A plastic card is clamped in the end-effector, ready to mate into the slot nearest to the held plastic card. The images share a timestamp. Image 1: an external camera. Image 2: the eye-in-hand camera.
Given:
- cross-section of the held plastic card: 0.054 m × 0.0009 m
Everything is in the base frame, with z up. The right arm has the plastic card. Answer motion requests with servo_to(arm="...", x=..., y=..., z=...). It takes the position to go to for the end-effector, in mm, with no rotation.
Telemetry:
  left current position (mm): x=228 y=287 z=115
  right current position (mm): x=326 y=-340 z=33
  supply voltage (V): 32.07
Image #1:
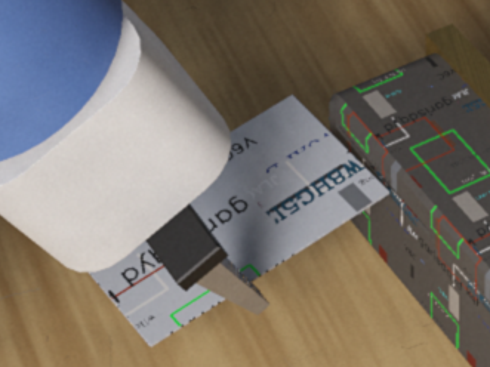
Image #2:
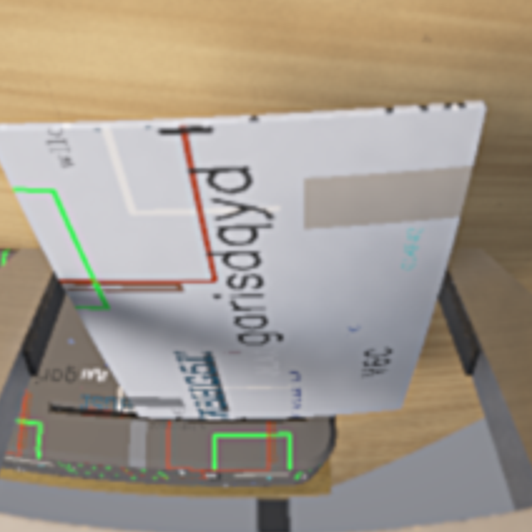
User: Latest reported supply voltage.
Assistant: 32.07 V
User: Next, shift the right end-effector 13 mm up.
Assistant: servo_to(arm="right", x=326, y=-340, z=46)
